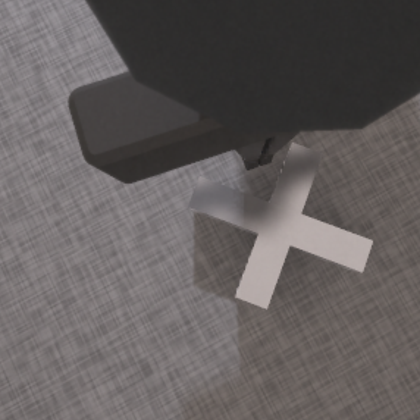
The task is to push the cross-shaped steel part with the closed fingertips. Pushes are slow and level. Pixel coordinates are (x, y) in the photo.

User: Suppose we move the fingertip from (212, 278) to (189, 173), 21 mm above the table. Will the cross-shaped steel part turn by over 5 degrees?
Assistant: Yes
